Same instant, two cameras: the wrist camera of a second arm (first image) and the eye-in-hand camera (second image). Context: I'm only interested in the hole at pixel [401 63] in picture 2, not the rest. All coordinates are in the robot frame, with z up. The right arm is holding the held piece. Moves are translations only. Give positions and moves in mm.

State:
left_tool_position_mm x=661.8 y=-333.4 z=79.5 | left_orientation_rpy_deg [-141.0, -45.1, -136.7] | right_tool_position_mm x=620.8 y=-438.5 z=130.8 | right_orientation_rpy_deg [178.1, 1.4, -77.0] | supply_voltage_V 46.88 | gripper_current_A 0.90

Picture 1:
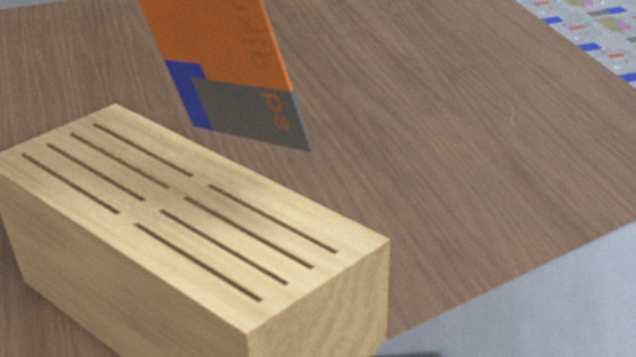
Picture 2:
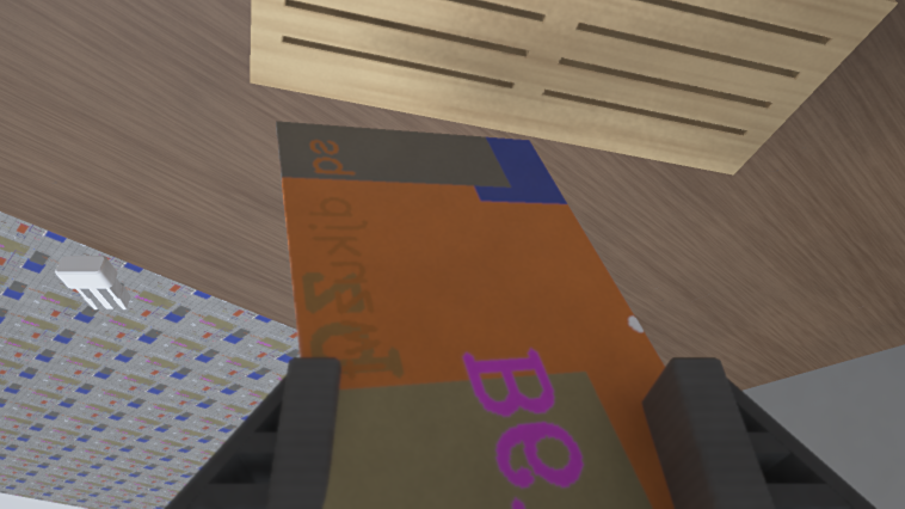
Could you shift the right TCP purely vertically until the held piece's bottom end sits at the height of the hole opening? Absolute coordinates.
x=620.8 y=-438.5 z=105.8
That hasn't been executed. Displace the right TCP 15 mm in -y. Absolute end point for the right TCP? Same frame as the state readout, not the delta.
x=620.8 y=-453.5 z=130.8
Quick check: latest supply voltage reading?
46.88 V
